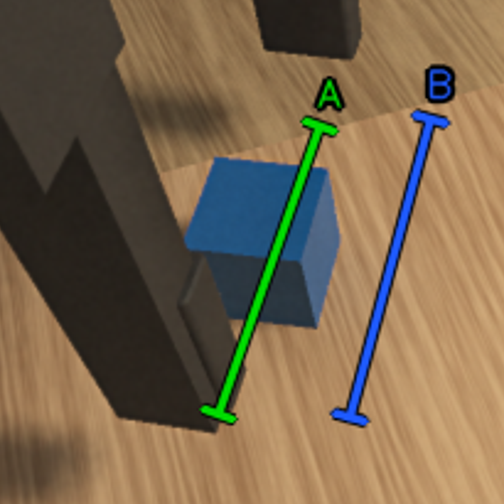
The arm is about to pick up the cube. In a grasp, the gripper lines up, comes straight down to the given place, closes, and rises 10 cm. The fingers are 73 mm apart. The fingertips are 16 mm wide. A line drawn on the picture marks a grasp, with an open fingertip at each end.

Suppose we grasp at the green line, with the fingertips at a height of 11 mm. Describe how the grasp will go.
It's held firmly, and lifts cleanly.
